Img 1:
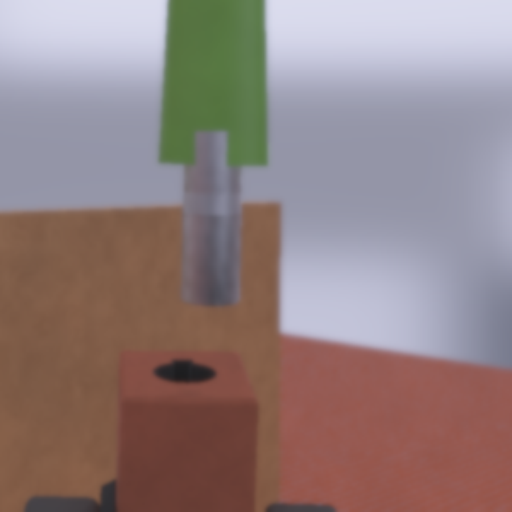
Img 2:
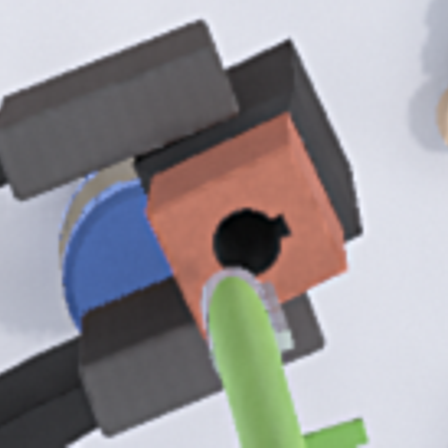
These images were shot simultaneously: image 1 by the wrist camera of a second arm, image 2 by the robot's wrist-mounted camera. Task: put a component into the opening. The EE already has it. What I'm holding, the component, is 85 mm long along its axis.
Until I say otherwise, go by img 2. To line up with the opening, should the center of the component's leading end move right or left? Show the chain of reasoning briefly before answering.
Leading end at [232, 300], opening at [247, 243]
Gap along the axis ≈ 7.3 mm
Pushed straight in, it lands at [233, 274]
Its miss has a component of 12.7 px left
Scale that way ≈ 11.77 px/mm
Offset = 12.7 / 11.77 = 1.1 mm
=> right
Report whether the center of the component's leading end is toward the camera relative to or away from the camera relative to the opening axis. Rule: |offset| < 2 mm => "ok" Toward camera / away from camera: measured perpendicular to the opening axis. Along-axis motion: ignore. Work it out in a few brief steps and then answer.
Img 2: leading end at [232, 300], opening at [247, 243]
Img 1: leading end at [210, 301], opening at [184, 372]
Let g be the gap along the axis, d the offset away from img 2's camera, and s the offset to the right in img 2
s ≈ -1.1 mm
In img 2 it looks 4.5 mm out along the axis: 0.26 g + 0.97 d + 0.01 s = 4.5
In img 1 it looks 6.3 mm out along the axis: 0.95 g - 0.12 d + 0.3 s = 6.3
Solving: g = 7.3 mm, d = 2.7 mm
=> away
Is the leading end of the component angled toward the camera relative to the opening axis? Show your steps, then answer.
Leading end at [232, 300]
30 mm back along its center line: [263, 412]
If it were straight, that would be at [226, 433]
The difference has a component of 21.1 px toward the camera
At about 15.02 px/mm, that's 21.1 / 15.02 = 1.4 mm
Its back end leans asin(1.4 / 30) = 3° that way, so its leading end points away from the camera
=> no
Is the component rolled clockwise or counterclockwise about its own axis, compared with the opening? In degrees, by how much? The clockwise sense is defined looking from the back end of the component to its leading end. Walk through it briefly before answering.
Across its leading end, its midline runs from [196, 310] to [268, 289]
Matched to the opening, that would run from [198, 317] to [265, 283]
So it's rolled about 11° clockwise
=> clockwise, 11°
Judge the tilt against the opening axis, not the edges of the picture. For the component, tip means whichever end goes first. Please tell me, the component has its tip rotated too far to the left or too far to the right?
Too far to the left.
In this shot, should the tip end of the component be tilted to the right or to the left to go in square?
It should be tilted to the right.
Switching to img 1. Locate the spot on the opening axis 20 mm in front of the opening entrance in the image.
[191, 157]
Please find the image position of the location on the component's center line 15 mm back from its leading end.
[213, 133]
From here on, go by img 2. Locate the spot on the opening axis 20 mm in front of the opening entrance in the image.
[245, 314]
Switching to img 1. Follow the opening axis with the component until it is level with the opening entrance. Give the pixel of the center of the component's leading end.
[207, 380]
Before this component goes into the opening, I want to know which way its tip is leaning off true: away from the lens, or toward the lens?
Toward the lens
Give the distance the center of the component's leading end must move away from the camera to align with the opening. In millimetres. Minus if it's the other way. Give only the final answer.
2.0
